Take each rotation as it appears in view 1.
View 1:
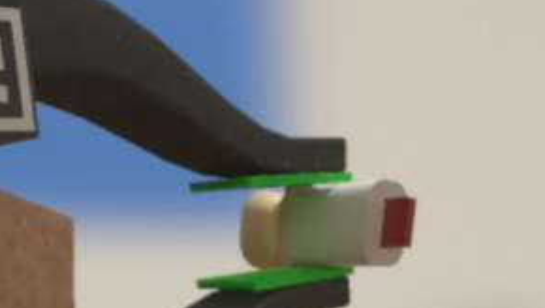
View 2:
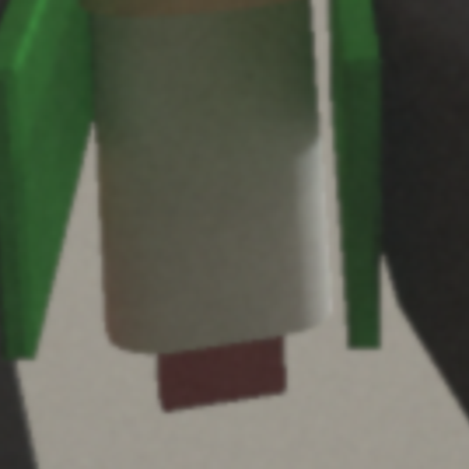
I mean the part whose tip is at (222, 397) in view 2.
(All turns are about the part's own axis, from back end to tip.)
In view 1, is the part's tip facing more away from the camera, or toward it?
Toward
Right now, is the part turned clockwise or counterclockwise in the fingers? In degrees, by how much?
Clockwise, 11°
